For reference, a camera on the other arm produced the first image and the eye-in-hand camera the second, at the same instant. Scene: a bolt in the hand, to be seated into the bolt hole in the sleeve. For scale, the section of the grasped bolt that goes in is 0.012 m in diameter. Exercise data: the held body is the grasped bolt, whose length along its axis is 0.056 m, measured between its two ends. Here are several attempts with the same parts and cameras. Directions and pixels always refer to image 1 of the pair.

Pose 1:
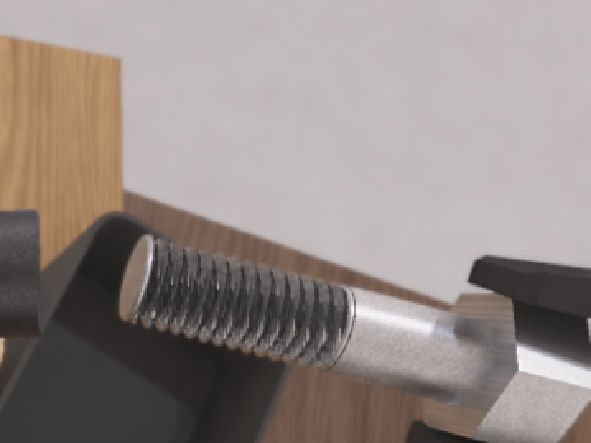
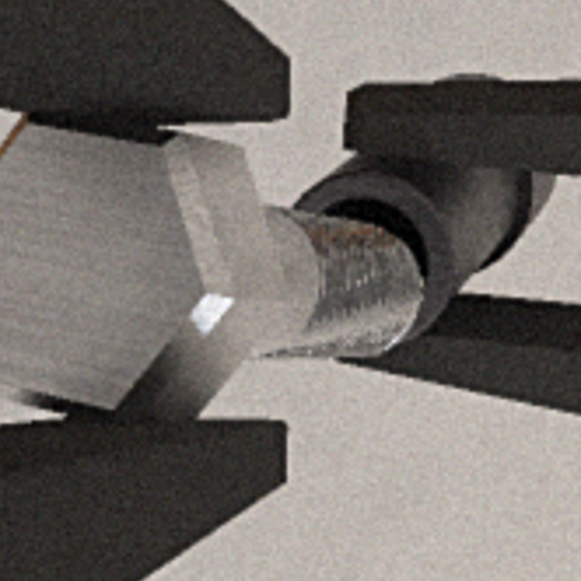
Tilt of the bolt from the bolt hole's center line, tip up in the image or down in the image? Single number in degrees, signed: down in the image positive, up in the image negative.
-16
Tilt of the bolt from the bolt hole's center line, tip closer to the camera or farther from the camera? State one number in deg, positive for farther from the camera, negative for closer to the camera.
-6
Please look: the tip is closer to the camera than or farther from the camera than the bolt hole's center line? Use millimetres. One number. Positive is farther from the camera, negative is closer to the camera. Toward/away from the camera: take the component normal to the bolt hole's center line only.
-2.7

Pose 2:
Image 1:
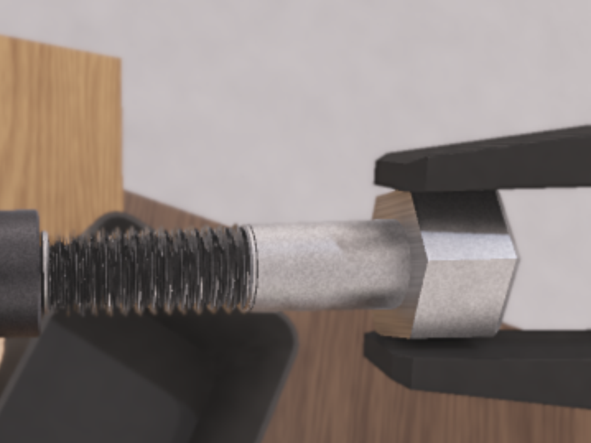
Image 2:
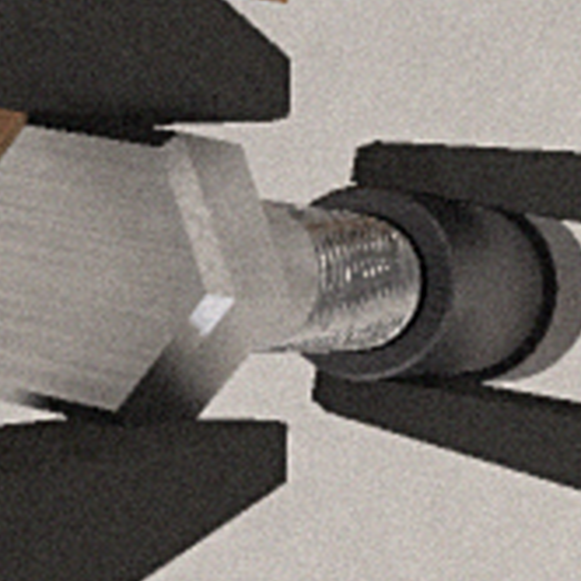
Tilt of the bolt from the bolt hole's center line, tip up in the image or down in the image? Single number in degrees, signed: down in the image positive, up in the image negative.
0
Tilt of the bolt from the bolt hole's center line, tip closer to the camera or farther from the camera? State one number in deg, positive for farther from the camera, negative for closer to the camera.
0
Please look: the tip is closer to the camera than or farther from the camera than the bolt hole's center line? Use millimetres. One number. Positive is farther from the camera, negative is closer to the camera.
0.0

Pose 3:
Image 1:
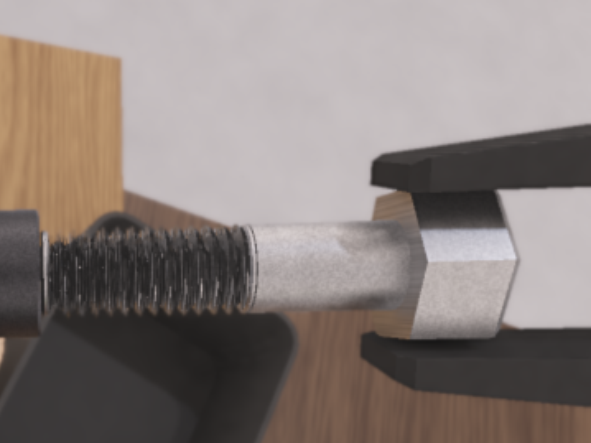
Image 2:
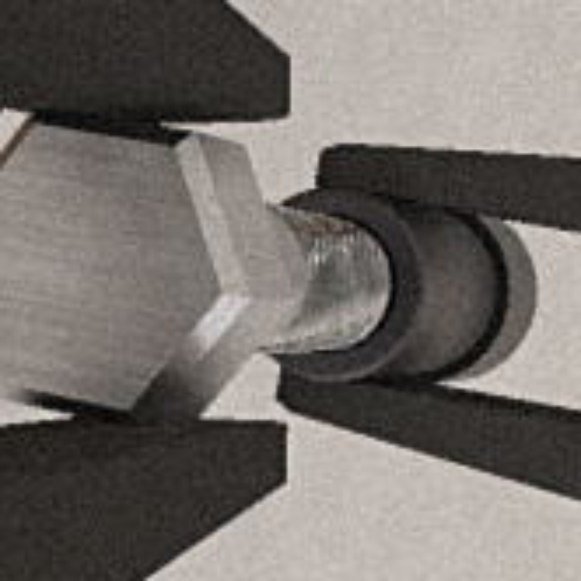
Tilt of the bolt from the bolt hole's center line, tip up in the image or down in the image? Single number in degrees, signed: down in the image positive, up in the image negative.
0
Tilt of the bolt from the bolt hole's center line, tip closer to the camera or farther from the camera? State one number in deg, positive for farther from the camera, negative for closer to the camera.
0
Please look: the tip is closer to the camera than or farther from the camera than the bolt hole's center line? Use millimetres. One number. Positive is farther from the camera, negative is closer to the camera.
0.0

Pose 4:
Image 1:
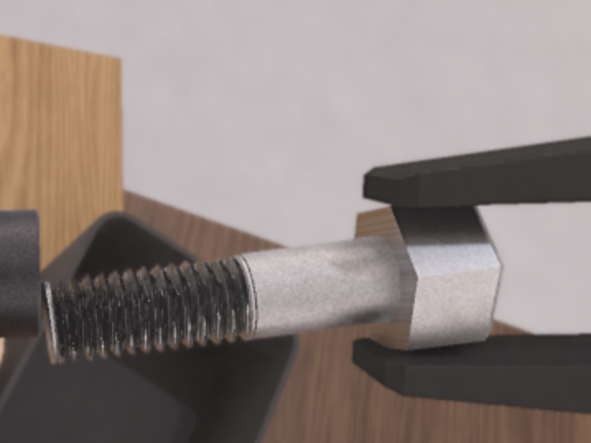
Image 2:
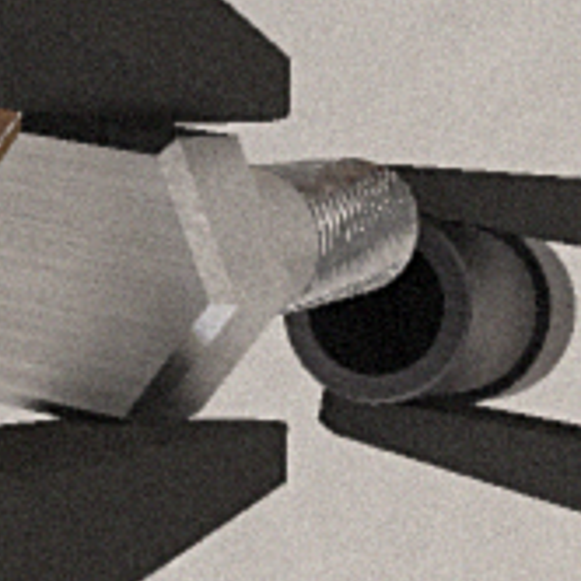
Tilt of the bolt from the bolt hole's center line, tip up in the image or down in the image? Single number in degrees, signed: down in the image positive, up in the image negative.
6
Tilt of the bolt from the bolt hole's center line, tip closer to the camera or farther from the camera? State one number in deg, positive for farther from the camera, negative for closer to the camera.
-2
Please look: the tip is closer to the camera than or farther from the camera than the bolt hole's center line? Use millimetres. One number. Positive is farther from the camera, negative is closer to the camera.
2.9
